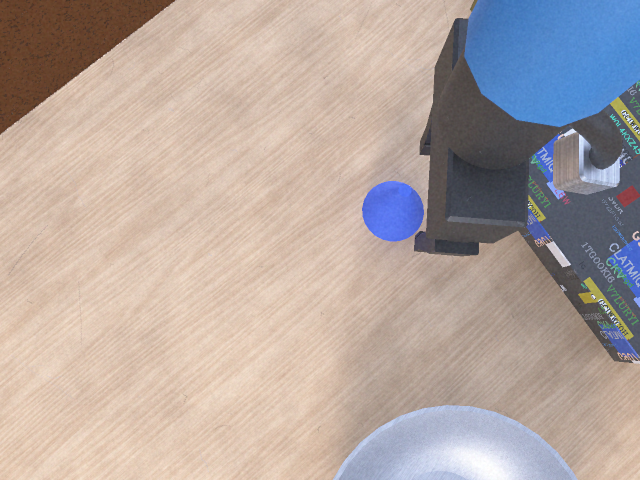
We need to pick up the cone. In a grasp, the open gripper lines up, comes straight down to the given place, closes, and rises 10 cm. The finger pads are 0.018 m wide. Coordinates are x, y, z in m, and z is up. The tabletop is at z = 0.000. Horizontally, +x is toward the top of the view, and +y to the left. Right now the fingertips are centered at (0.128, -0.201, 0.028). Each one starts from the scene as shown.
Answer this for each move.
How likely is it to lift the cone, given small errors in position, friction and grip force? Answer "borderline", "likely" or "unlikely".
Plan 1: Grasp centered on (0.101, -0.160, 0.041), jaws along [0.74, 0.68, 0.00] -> unlikely
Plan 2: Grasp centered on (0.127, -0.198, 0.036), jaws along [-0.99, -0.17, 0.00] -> unlikely
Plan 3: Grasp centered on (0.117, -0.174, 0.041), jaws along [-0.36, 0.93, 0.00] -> likely
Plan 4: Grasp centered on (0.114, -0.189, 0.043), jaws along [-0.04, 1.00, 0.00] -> borderline
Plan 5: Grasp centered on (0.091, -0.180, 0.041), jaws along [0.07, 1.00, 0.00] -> unlikely
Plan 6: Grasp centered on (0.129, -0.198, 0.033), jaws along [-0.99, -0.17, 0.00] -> unlikely
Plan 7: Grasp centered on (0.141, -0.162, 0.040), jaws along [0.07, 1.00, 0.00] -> unlikely
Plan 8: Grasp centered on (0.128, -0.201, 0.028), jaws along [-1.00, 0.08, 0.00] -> unlikely
